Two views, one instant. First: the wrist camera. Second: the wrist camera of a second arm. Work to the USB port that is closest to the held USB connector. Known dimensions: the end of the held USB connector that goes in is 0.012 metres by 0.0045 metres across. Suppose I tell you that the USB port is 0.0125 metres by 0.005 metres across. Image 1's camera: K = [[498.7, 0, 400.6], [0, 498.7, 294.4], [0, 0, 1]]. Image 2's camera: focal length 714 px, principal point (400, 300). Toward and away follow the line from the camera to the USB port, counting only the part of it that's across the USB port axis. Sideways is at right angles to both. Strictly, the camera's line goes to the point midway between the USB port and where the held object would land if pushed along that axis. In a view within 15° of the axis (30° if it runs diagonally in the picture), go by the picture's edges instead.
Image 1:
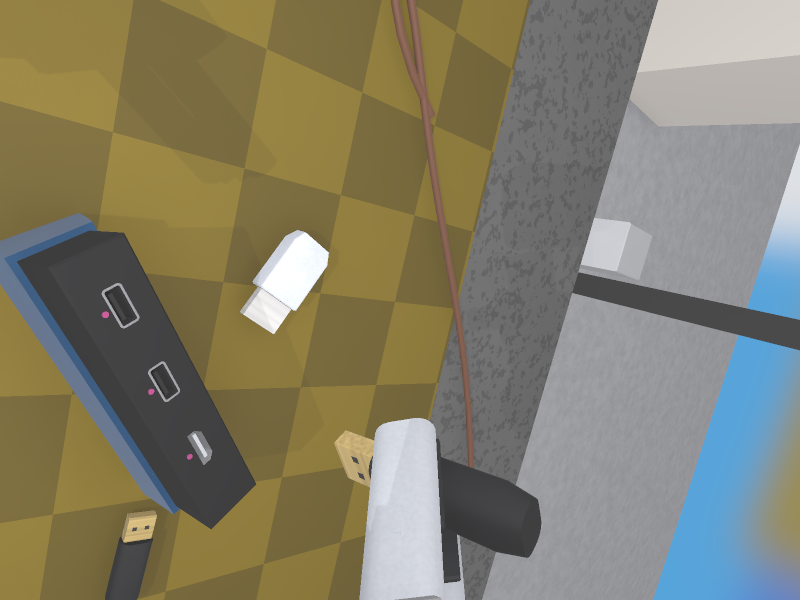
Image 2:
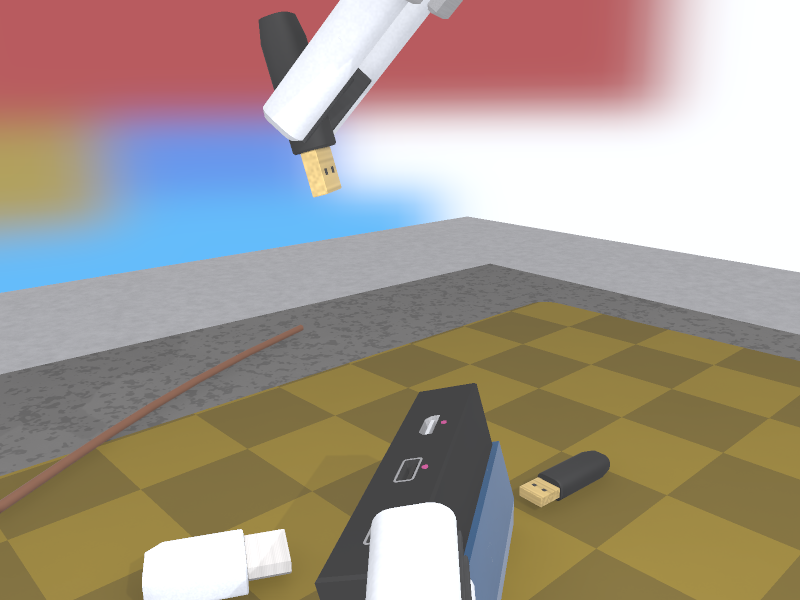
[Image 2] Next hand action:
It's lined up and straight, so push it straight in.
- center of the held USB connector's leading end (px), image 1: (346, 454)
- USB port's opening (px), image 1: (164, 381)
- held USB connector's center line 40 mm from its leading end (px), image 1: (497, 514)
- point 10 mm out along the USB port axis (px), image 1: (180, 388)
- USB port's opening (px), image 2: (408, 469)
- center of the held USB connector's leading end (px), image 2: (327, 192)
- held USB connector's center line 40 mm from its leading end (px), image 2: (285, 44)
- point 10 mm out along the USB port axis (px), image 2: (399, 439)
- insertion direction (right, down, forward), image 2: [0.26, 0.94, 0.21]
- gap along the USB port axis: 85.2 mm
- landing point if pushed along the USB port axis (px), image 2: (408, 469)
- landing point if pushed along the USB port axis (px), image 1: (164, 381)
